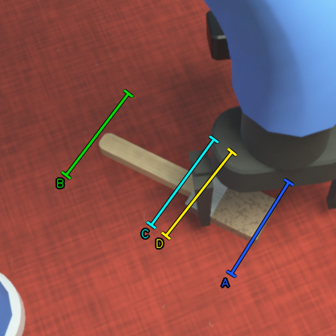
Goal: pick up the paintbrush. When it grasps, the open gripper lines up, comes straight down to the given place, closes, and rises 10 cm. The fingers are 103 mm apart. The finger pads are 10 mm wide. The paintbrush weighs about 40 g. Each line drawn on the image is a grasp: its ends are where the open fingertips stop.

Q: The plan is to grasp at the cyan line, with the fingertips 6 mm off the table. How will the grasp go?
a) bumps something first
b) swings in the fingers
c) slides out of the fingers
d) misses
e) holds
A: e
